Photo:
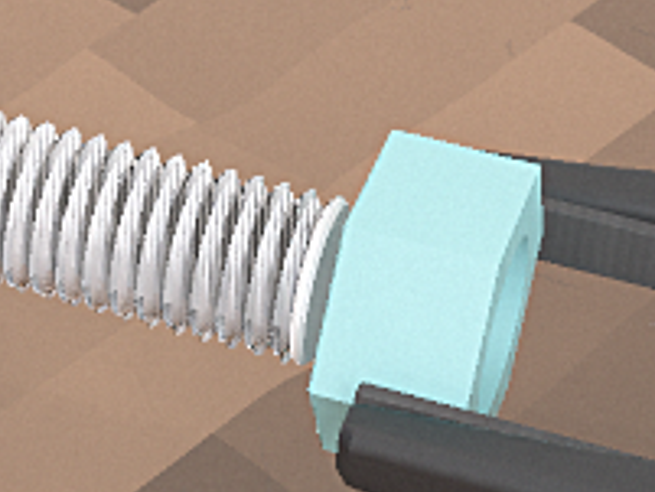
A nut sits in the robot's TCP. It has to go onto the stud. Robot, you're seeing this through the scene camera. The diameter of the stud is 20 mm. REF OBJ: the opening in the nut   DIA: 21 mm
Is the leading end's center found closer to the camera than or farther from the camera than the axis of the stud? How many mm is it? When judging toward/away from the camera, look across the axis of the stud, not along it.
0 mm

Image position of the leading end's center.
x=356, y=289

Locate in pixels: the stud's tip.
x=328, y=283

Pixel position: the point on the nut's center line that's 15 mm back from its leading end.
x=486, y=323

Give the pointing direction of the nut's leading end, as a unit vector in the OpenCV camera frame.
[-0.94, -0.22, 0.27]

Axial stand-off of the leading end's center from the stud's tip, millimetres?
3 mm

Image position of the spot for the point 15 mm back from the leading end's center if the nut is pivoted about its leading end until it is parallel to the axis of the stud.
x=486, y=323

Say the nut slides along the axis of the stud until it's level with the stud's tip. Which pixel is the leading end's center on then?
x=328, y=282
